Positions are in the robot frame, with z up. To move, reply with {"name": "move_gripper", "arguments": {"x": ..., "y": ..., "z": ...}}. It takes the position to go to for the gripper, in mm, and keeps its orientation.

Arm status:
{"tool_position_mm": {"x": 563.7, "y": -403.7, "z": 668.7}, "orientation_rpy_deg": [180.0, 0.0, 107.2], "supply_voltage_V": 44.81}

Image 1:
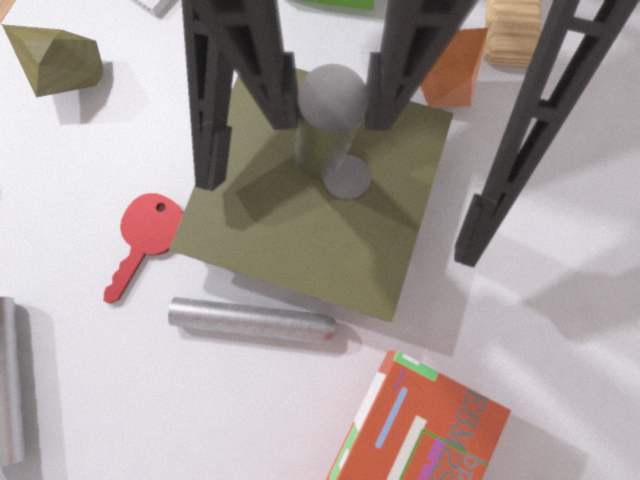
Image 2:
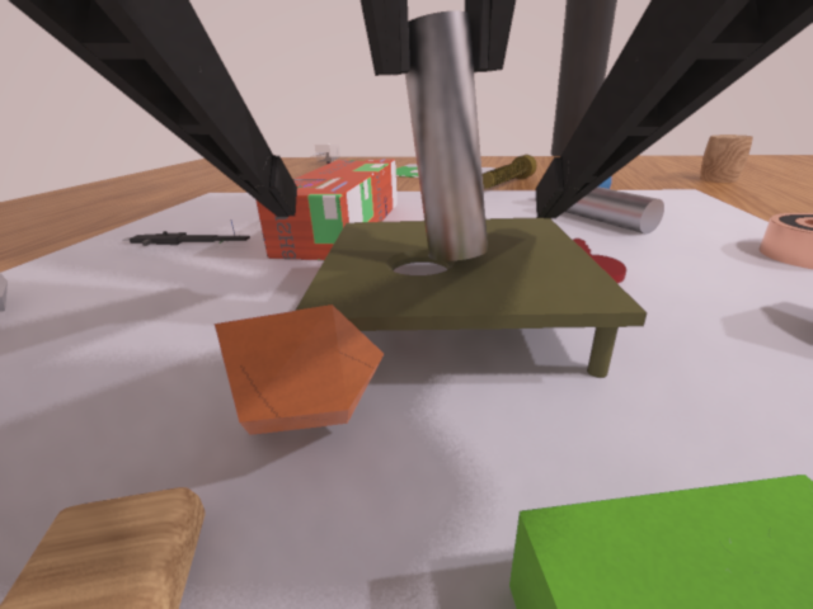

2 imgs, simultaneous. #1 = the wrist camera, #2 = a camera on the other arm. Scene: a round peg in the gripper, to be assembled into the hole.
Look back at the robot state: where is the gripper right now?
{"x": 563.7, "y": -403.7, "z": 668.7}
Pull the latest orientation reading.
[180.0, 0.0, 107.2]
